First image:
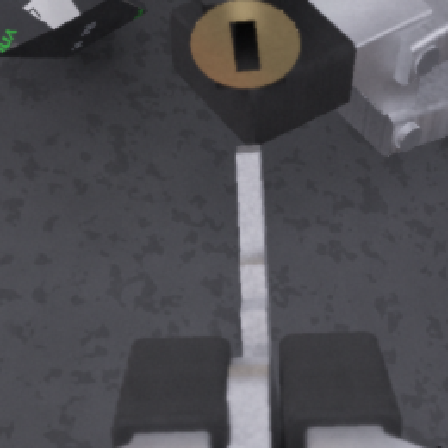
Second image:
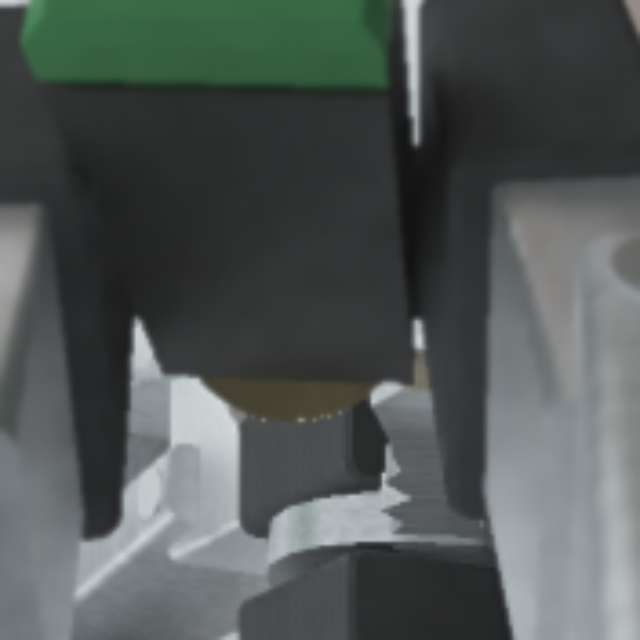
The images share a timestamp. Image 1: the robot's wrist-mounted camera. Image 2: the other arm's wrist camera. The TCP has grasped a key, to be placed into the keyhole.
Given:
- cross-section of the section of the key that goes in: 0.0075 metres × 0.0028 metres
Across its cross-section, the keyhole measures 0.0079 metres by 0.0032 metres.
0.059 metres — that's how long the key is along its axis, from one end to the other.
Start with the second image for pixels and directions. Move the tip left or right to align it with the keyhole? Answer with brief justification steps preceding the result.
Tip at (421,368), keyhole at (294,306)
Gap along the axis ≈ 10.5 mm
Pushed straight in, it lands at (415,301)
Its miss has a component of 121.0 px right
Scale that way ≈ 18.01 px/mm
Offset = 121.0 / 18.01 = 6.7 mm
Final answer: Left
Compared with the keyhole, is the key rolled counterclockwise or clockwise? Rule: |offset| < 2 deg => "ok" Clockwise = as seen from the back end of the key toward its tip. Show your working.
Across its tip, its midline runs from (402,367) to (439,369)
Matched to the keyhole, that would run from (402,367) to (439,369)
So it's rolled about 0°
Final answer: ok
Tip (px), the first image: (249,151)
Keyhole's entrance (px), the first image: (245,46)
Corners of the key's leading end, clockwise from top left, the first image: (237,146), (259,144), (261,156), (239,158)
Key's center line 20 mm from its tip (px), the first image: (254,286)
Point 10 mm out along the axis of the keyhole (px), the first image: (248,108)
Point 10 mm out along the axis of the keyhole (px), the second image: (308,369)
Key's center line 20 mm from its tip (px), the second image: (429,470)
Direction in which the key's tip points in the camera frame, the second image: [-0.06, -0.43, -0.90]
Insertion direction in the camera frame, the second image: [-0.06, -0.43, -0.90]
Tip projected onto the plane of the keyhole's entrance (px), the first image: (247,88)
